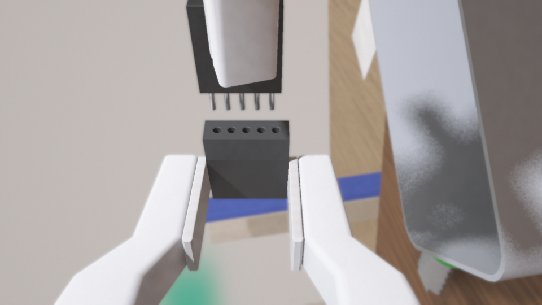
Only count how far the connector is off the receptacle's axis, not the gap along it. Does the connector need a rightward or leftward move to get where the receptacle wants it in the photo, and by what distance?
Rightward, 1 mm
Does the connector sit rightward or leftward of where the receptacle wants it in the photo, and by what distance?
Leftward, 1 mm
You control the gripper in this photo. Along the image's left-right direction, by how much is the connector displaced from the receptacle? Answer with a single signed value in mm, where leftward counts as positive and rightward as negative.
+1 mm
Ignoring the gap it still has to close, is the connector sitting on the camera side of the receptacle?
No
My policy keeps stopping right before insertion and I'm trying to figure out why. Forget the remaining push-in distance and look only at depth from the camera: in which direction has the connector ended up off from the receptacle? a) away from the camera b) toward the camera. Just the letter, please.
a
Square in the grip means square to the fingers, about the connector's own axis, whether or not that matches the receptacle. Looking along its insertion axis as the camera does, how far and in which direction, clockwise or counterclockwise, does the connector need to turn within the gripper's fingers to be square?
It needs to turn 15° counterclockwise in the fingers.
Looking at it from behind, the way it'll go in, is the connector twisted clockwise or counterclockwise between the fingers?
clockwise
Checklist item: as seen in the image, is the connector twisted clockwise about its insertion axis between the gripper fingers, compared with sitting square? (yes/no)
Yes
